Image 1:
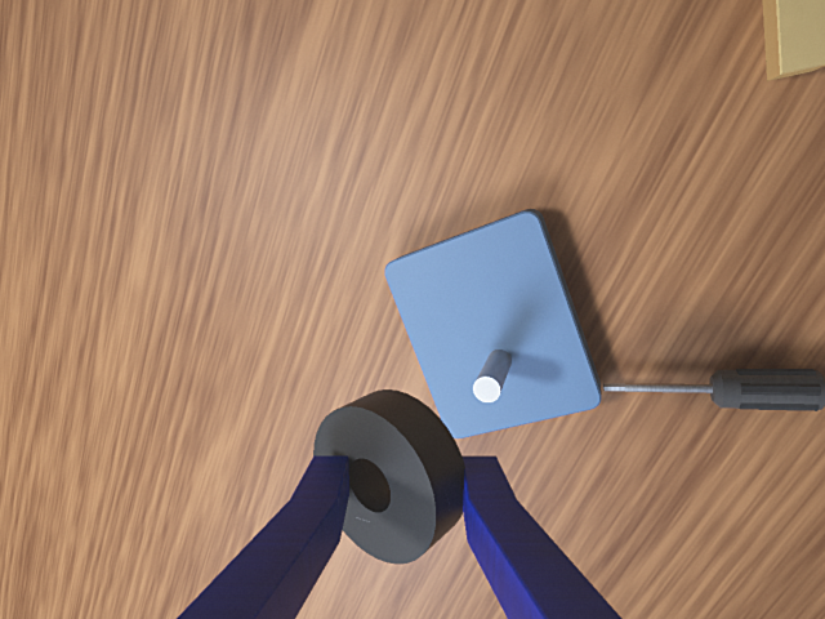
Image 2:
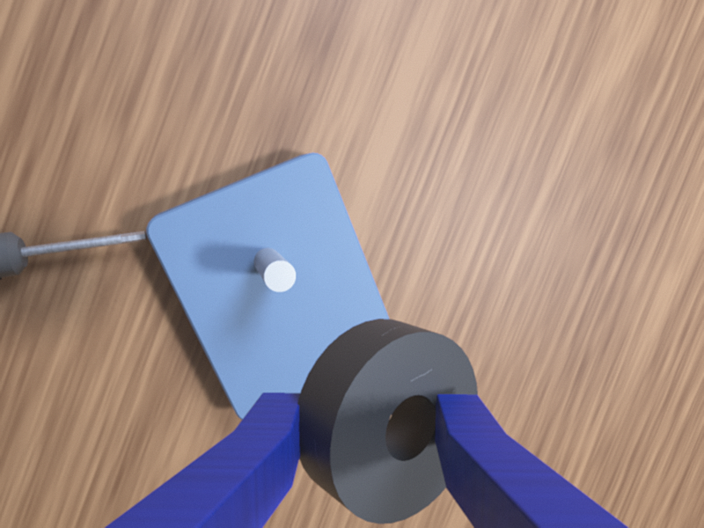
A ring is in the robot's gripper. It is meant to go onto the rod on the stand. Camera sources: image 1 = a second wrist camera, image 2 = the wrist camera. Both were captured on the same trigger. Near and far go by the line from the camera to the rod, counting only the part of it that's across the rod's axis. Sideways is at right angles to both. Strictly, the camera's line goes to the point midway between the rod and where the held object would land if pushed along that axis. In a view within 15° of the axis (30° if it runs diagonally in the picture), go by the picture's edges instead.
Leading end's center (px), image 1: (403, 462)
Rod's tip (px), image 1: (486, 389)
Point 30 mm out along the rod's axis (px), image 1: (473, 419)
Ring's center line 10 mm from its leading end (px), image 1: (379, 478)
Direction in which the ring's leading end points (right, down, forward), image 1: [0.62, -0.20, 0.76]
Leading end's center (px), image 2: (371, 406)
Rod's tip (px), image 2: (280, 276)
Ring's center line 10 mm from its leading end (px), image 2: (399, 421)
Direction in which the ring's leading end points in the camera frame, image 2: [-0.60, -0.13, 0.79]
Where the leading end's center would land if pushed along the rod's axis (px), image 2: (300, 314)
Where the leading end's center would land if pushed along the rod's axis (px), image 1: (470, 354)

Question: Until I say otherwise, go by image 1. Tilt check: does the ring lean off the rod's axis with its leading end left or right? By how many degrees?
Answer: Right, 19°

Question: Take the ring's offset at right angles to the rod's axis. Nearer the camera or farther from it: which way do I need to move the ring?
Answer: Farther from it.

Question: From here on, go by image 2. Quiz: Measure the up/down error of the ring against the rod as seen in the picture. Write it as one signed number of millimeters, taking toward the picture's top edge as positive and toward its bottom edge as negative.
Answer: -15.3 mm

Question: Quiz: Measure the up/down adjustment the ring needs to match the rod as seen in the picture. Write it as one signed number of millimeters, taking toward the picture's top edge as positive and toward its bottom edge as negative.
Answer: +15.3 mm

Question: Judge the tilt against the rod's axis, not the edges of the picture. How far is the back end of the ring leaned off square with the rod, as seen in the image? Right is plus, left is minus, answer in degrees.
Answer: 21°

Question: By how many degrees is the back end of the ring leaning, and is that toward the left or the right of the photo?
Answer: 21°, toward the right.
